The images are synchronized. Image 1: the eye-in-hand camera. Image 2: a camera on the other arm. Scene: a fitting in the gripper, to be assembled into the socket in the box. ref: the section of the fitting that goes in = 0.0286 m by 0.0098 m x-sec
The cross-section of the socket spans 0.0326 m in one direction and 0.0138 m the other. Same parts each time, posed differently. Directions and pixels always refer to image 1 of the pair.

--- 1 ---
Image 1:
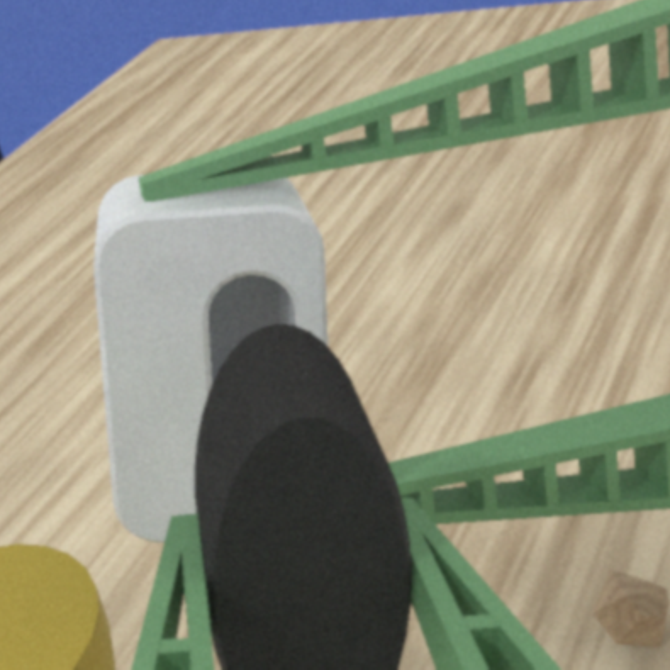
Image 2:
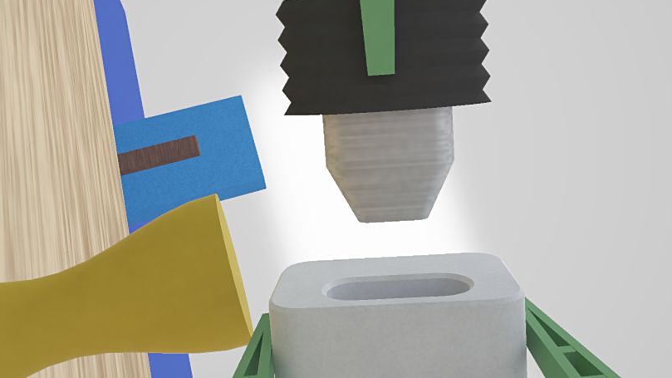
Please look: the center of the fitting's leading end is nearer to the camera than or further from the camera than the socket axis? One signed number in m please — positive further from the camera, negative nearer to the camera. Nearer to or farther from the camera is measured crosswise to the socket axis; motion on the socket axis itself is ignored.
0.000
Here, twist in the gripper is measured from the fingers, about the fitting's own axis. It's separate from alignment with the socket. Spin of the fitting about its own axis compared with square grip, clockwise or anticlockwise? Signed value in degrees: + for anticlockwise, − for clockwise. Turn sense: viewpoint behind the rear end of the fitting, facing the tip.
0
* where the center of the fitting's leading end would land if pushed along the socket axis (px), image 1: (255, 374)

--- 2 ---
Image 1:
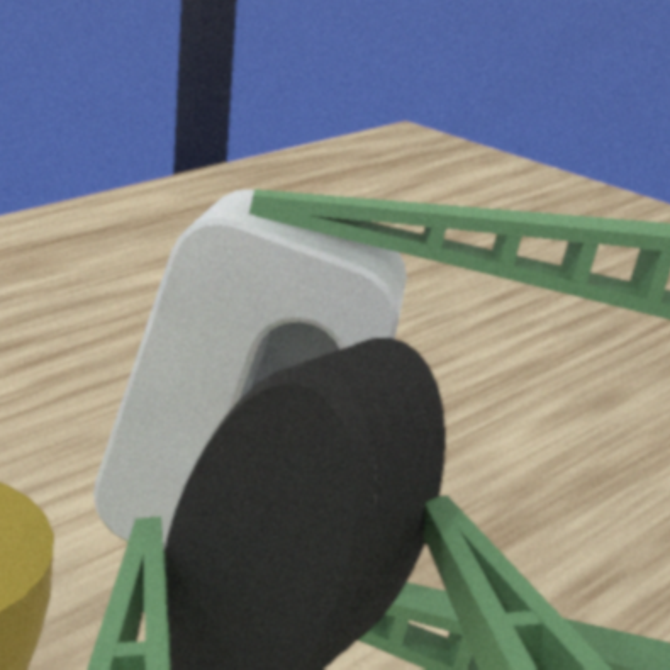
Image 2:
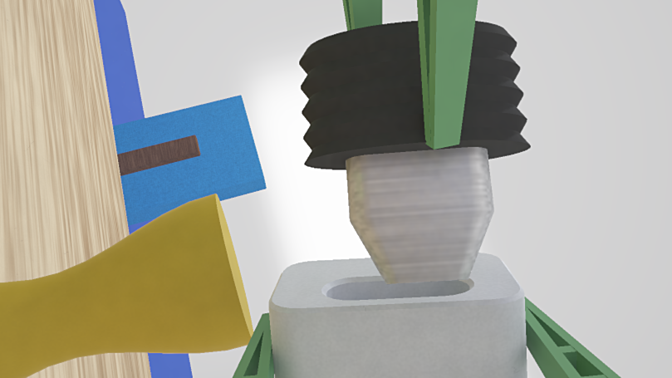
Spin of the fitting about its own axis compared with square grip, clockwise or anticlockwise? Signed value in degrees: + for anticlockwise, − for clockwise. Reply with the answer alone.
-25
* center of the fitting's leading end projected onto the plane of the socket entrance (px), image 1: (416, 440)

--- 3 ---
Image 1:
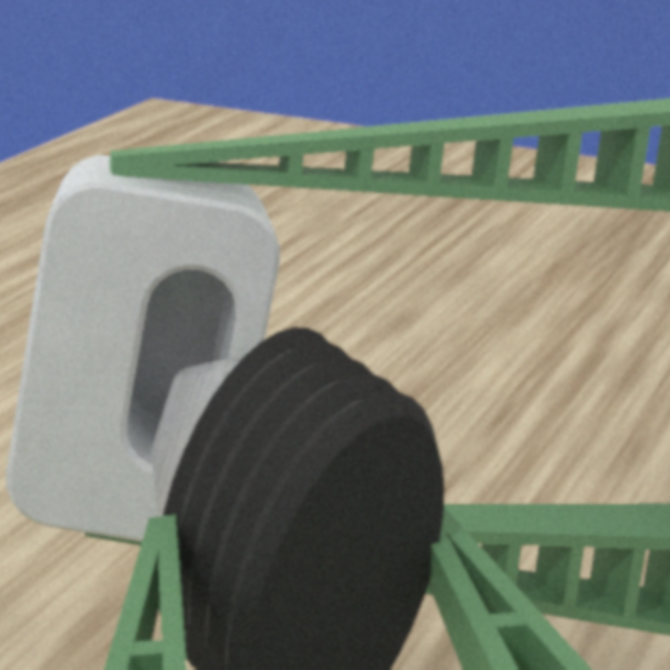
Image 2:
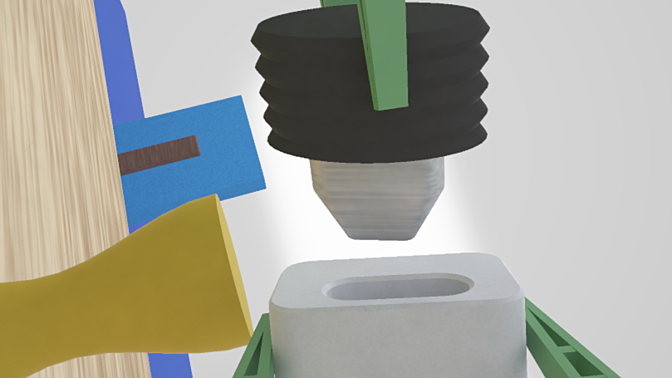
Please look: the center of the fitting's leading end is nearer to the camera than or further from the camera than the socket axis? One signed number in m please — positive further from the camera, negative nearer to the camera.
+0.003
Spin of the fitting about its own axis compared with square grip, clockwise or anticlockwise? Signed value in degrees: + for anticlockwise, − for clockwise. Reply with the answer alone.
-22
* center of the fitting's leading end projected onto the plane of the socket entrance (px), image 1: (177, 389)
